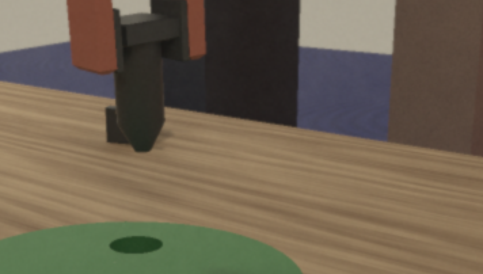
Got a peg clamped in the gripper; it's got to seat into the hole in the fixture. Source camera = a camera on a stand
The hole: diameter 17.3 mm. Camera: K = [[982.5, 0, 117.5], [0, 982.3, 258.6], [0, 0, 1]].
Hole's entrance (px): (136, 244)
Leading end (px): (143, 150)
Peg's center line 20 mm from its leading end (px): (138, 86)
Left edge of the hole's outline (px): (109, 245)
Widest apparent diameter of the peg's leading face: 17 px
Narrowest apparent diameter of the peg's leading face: 4 px
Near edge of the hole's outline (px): (136, 253)
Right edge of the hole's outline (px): (163, 243)
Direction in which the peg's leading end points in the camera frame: [0.07, 0.93, 0.36]
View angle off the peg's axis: 75°
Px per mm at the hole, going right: 3.1
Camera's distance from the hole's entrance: 31.3 cm
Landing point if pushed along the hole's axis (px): (145, 241)
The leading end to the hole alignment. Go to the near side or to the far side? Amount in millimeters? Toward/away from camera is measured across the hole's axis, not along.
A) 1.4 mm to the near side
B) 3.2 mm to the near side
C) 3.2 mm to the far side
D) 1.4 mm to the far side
B
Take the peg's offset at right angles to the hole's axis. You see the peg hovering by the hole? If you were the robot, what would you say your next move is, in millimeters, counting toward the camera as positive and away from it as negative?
+3.2 mm
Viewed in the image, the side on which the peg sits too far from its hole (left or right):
Right
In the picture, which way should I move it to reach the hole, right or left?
left
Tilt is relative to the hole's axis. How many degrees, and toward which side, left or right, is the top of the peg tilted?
2 degrees, left
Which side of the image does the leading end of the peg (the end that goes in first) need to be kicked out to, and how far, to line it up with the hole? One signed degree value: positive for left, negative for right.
2°
